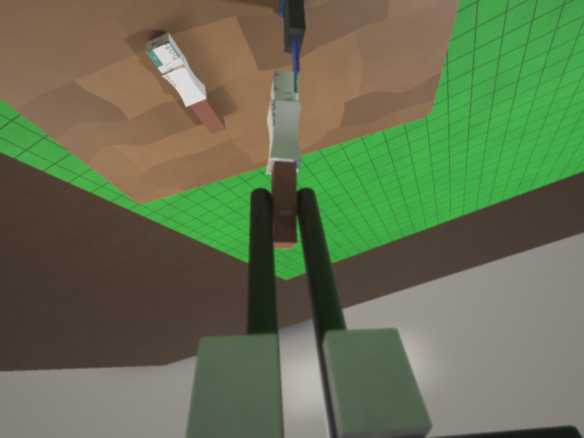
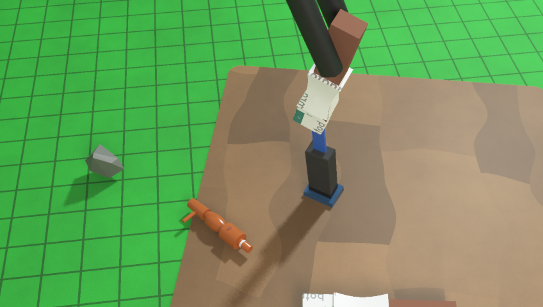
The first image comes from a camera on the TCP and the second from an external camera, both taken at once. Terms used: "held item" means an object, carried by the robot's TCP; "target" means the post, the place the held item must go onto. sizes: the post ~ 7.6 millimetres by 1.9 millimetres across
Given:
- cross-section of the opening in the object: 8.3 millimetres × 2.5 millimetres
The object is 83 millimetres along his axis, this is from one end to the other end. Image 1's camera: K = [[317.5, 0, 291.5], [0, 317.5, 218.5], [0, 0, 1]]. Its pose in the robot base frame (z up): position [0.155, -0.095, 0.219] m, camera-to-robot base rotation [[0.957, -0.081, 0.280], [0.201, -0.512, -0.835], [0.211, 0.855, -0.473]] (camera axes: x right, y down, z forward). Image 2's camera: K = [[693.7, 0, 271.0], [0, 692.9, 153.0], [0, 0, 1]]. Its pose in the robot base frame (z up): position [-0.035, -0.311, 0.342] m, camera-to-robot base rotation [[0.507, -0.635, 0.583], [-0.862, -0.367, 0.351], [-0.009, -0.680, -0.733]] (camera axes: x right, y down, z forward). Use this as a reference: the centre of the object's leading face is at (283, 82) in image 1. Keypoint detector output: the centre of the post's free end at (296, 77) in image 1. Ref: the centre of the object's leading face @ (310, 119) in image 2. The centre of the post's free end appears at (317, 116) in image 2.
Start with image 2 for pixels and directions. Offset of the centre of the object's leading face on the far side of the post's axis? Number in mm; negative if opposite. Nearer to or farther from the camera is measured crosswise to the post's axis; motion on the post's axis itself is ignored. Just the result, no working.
-5.8
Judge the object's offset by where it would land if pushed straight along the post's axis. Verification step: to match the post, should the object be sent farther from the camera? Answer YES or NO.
YES
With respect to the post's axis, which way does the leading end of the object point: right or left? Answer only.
left
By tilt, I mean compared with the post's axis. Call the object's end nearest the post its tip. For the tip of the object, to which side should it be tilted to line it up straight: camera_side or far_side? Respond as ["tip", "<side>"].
["tip", "camera_side"]
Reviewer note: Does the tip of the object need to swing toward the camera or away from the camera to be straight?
The tip needs to swing 7° toward the camera.
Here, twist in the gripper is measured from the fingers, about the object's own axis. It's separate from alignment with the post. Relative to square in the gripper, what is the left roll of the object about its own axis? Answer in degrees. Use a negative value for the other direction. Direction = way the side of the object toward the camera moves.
5
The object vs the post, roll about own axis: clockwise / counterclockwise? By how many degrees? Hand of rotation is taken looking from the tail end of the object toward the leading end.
counterclockwise, 2°
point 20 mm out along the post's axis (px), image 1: (297, 103)
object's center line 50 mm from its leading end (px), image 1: (283, 175)
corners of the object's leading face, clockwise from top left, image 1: (274, 69), (298, 72), (291, 94), (270, 92)
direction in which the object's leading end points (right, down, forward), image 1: [0.00, -0.96, 0.27]
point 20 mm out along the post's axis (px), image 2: (315, 94)
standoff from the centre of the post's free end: 5.6 mm
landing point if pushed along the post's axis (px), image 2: (311, 126)
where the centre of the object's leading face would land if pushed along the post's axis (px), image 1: (283, 75)
